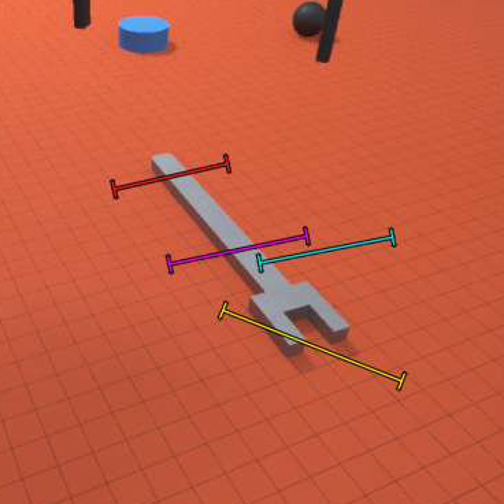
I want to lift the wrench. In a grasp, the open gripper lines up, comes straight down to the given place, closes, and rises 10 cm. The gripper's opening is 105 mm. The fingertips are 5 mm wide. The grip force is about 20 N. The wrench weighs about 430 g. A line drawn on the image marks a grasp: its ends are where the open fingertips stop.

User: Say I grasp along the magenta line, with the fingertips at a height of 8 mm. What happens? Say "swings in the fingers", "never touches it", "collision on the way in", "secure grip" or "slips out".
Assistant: secure grip
